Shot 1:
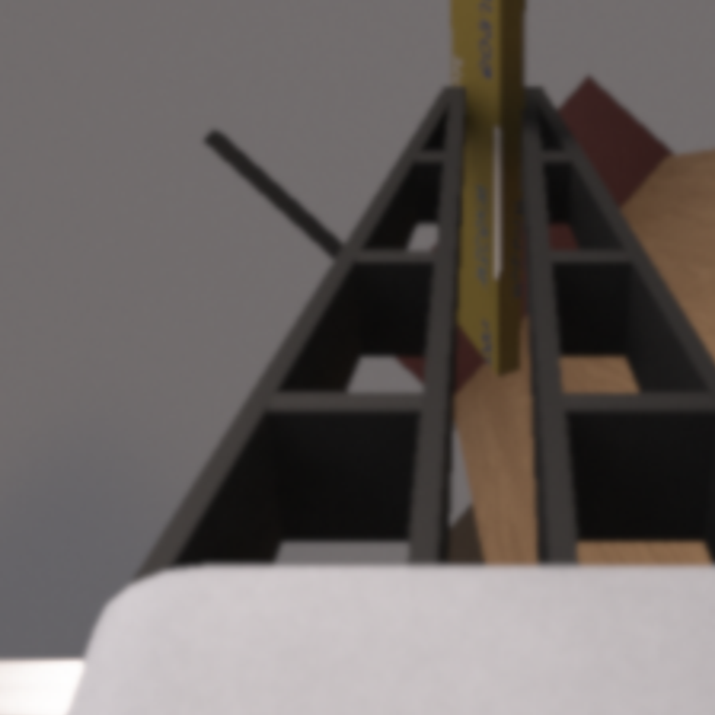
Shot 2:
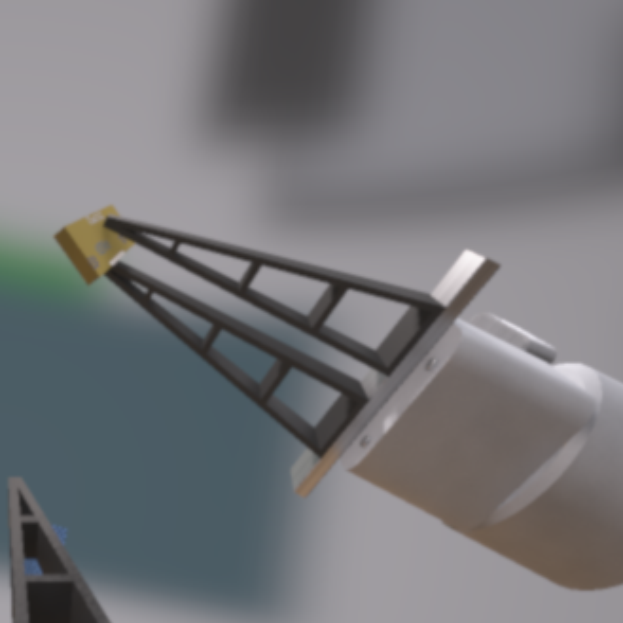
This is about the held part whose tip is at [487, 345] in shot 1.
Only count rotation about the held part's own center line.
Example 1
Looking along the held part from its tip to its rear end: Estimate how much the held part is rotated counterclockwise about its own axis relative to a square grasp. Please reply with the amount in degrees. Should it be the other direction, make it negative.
-26
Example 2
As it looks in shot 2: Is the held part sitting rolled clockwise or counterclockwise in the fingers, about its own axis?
clockwise
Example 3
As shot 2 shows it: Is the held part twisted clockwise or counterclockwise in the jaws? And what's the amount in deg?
clockwise, 26°
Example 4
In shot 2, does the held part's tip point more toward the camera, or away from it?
toward
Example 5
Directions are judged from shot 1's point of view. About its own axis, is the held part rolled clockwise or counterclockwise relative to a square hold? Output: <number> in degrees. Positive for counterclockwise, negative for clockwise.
+26
